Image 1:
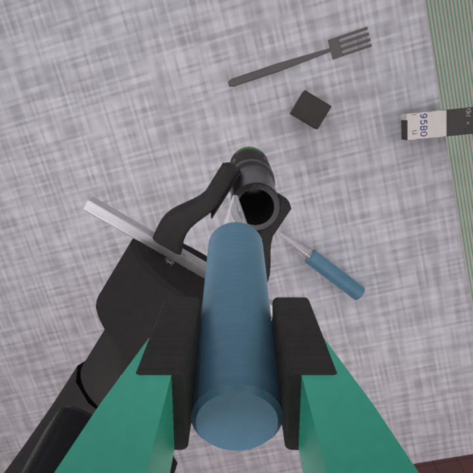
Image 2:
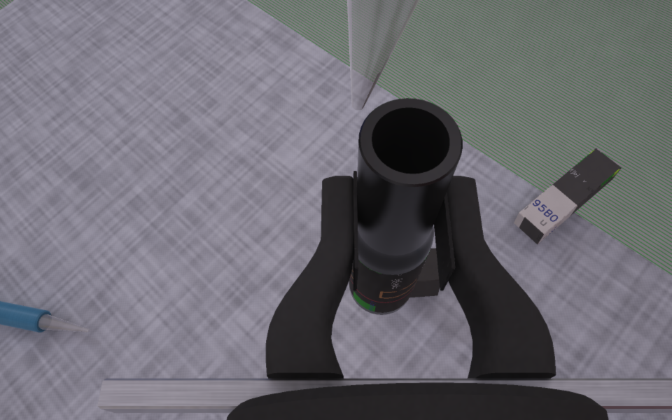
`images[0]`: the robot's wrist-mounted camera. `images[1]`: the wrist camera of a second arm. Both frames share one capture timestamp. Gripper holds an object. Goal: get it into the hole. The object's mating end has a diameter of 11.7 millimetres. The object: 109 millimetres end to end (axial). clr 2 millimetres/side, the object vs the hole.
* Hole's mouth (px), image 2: x=410, y=139
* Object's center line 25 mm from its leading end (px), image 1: x=235, y=225
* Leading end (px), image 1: x=235, y=197
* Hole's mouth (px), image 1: x=255, y=207
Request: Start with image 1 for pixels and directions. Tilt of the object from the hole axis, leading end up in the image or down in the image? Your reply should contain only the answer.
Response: Up
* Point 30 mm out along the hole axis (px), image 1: x=259, y=228
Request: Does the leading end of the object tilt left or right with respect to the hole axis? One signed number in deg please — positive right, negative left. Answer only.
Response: 0
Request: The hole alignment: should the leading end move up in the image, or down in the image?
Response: Down
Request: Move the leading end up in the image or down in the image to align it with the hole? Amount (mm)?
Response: 6.6 mm down
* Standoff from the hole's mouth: 10.4 mm
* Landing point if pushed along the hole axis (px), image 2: x=357, y=135
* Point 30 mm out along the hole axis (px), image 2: x=433, y=29
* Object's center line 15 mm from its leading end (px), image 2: x=368, y=57
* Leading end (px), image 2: x=357, y=104
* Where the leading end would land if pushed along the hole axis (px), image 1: x=235, y=191
